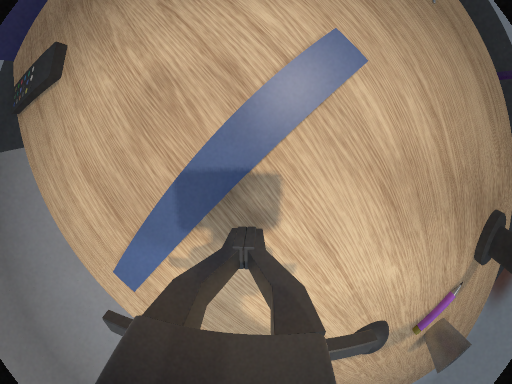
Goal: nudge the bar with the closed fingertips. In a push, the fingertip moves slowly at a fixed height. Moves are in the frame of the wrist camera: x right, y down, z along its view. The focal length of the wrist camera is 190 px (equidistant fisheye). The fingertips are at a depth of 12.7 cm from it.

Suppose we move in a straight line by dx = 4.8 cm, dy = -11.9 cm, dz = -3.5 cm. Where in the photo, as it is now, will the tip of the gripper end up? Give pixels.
(322, 51)

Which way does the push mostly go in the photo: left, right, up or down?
up

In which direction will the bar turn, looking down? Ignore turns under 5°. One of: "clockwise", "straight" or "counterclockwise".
counterclockwise
